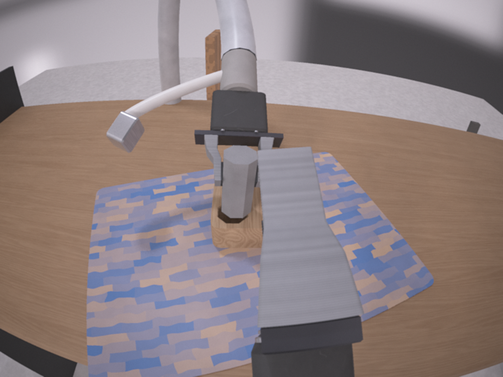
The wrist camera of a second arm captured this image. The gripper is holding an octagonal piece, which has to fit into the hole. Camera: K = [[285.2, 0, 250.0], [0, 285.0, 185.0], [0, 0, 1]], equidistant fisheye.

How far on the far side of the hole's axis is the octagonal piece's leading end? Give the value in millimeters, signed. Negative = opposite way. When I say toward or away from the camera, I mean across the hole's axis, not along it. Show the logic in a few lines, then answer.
Leading end at (235, 207), hole at (232, 212)
Gap along the axis ≈ 4.0 mm
Pushed straight in, it lands at (235, 210)
Its miss has a component of 2.0 px farther from the camera
Scale that way ≈ 0.66 px/mm
Offset = 2.0 / 0.66 = 3.0 mm
=> 3.0
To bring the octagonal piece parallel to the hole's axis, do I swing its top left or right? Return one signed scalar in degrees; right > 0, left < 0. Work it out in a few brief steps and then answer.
Leading end at (235, 207)
50 mm back along its center line: (239, 170)
If it were straight, that would be at (236, 170)
The difference has a component of 3.0 px right
At about 1.04 px/mm, that's 3.0 / 1.04 = 2.9 mm
Its top leans asin(2.9 / 50) = 3° that way, so its leading end points left
=> -3
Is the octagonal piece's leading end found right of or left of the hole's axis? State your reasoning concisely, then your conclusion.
Leading end at (235, 207), hole at (232, 212)
Gap along the axis ≈ 4.0 mm
Pushed straight in, it lands at (235, 210)
Its miss has a component of 3.4 px right
Scale that way ≈ 0.93 px/mm
Offset = 3.4 / 0.93 = 3.7 mm
=> Right
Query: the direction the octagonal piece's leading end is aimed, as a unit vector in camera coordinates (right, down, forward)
[-0.09, 0.77, 0.63]
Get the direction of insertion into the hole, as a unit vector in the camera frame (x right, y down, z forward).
[-0.04, 0.77, 0.64]
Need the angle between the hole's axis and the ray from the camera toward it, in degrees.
45°
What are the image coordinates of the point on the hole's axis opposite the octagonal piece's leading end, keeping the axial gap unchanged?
(232, 209)
